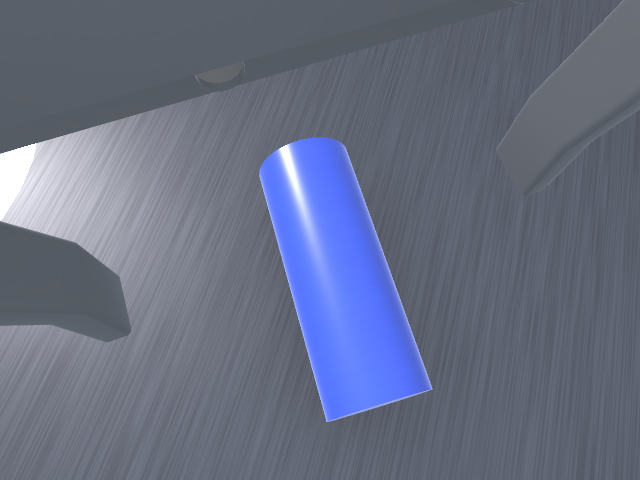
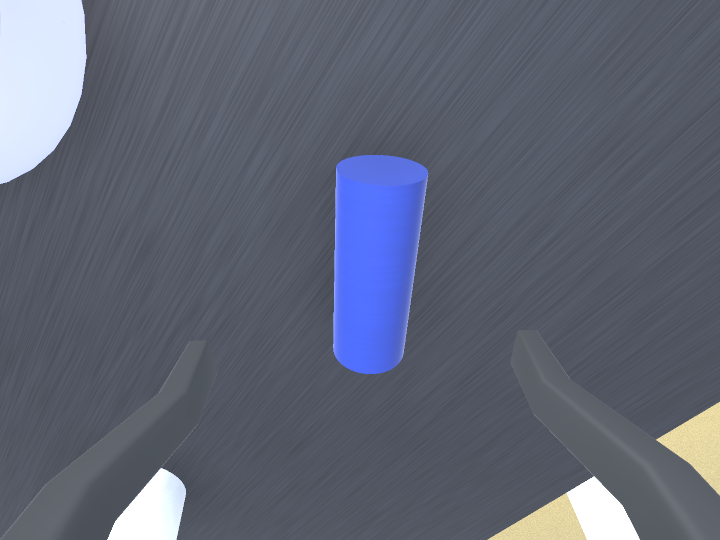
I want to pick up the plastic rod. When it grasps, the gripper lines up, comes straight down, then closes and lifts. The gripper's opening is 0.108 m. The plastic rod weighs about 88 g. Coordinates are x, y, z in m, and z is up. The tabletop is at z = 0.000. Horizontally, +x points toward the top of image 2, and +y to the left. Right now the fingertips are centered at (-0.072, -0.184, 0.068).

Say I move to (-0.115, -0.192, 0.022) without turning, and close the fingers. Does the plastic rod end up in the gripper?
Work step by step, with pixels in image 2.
Open fingertips: (269, 354) and (482, 347)
Their height above the table: 0.022 m
Way in: clear.
The fingers overlap it by 0.015 m from their tips.
Width at the pads: 0.035 m
Once gripped, the pads press on it about 15° from head-on.
Weight: about 88 g
Center of mass: (374, 270), 0.045 m horizontally from the middle of where it's gripped
The pads can hold that.
Answer: Yes.
